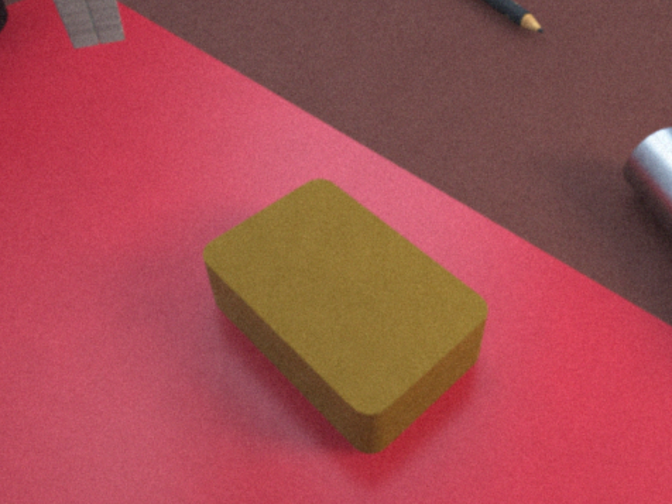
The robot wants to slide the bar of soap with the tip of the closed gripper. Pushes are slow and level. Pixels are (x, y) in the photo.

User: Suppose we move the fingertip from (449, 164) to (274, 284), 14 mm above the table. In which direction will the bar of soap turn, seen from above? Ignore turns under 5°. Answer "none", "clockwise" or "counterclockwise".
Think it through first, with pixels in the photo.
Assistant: In the photo, it goes mostly left.
The center of mass is at (342, 302).
The push's line passes above the center of mass.
Pushing left, above the center of mass, turns it counterclockwise.
Answer: counterclockwise
